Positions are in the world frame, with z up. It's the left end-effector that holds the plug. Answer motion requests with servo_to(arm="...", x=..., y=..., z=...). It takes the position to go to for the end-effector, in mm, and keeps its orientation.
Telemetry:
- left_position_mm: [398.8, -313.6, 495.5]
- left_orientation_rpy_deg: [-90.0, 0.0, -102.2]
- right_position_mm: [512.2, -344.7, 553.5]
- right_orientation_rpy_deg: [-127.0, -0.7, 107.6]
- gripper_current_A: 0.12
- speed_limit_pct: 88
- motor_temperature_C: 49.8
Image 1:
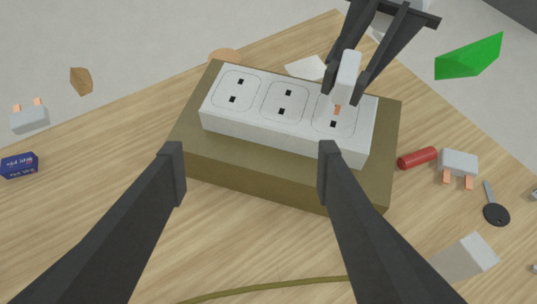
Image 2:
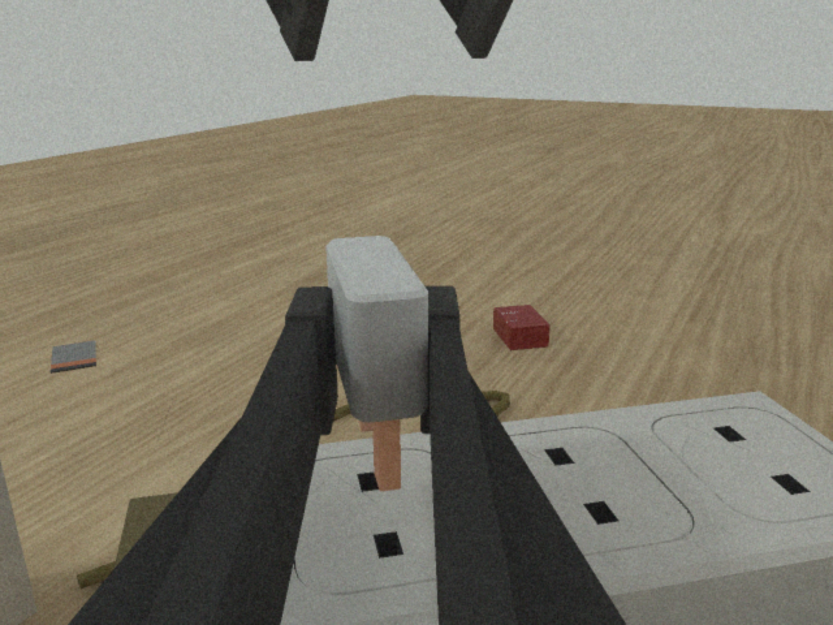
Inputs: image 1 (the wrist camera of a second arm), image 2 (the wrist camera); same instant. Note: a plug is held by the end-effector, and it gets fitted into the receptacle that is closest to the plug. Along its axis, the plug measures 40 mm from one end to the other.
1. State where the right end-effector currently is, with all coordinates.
[512.2, -344.7, 553.5]
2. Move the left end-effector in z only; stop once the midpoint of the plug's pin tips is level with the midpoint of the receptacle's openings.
servo_to(arm="left", x=398.8, y=-313.6, z=481.0)
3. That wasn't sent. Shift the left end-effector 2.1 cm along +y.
servo_to(arm="left", x=398.8, y=-292.6, z=495.5)
